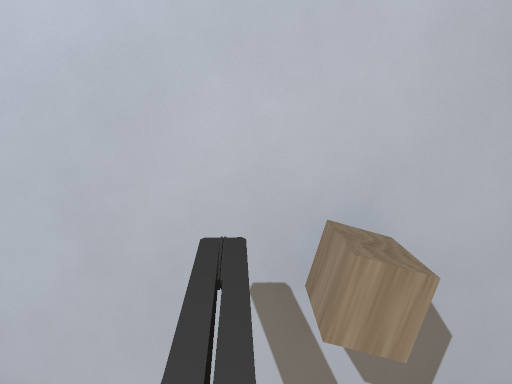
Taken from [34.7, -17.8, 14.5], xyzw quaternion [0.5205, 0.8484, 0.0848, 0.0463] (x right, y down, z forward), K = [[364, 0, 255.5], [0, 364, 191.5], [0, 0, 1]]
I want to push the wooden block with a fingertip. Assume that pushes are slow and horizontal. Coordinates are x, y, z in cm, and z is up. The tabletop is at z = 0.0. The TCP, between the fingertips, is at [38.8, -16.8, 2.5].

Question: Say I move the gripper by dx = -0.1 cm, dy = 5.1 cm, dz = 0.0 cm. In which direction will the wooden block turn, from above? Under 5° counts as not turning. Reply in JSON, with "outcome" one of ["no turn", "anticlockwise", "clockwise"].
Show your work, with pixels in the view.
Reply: The push goes from [223, 241] to [353, 302].
In the view, it goes mostly right.
The center of mass is at [361, 282]. Projected to the push's height, it's at [366, 289].
The push's line passes below the center of mass.
Pushing right, below the center of mass, turns it counterclockwise.
Answer: {"outcome": "anticlockwise"}

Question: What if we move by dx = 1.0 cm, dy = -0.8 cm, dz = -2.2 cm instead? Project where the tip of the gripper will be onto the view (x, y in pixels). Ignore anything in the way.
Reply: [200, 236]

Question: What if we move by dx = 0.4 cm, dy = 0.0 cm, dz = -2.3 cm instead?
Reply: [223, 232]
